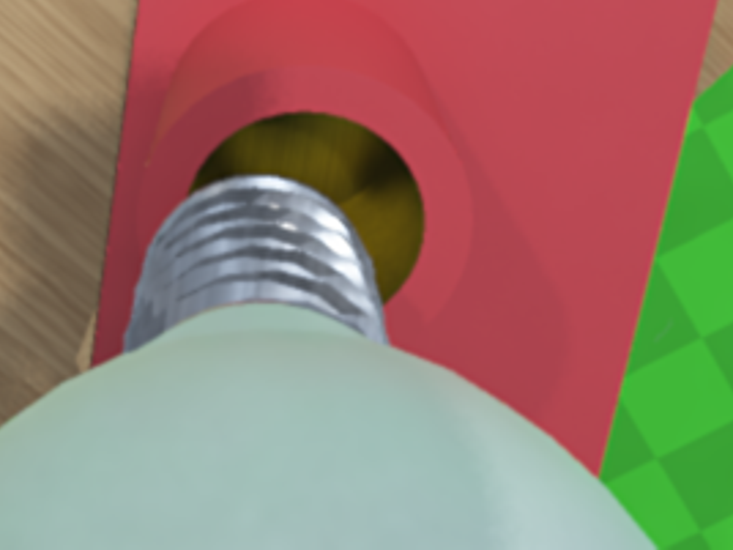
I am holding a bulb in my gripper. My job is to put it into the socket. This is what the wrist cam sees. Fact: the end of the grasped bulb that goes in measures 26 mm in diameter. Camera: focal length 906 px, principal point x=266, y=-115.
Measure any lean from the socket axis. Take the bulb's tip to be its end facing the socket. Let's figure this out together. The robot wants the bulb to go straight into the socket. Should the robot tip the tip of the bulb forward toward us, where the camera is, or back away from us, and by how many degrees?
Forward toward us, 3.6 degrees.

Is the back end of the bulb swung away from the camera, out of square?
No

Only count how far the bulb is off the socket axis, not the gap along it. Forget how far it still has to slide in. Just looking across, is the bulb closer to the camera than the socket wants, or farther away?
farther away

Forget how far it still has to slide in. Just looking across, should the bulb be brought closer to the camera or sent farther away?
closer

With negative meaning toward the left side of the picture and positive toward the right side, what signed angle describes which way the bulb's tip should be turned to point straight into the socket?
+1.8°

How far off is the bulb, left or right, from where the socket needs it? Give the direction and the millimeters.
6 mm left

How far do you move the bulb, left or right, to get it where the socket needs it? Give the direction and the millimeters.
6 mm right
